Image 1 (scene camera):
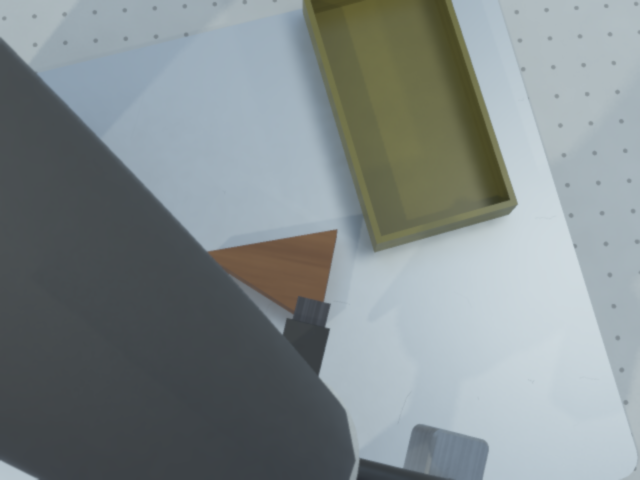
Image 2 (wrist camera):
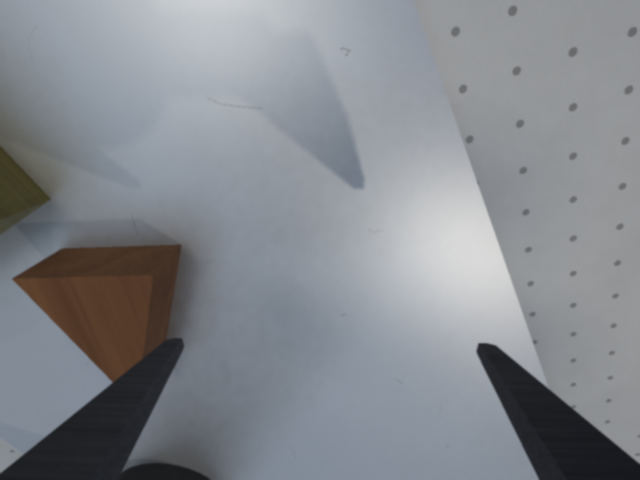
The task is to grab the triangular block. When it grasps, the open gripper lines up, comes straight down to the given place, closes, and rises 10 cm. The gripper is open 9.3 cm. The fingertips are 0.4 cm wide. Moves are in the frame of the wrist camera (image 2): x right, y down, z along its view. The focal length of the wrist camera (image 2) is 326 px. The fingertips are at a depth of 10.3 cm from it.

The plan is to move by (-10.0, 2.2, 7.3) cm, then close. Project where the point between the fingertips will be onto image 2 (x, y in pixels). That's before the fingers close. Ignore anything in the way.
(139, 342)

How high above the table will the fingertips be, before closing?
1.3 cm

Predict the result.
It's held firmly, and lifts cleanly.
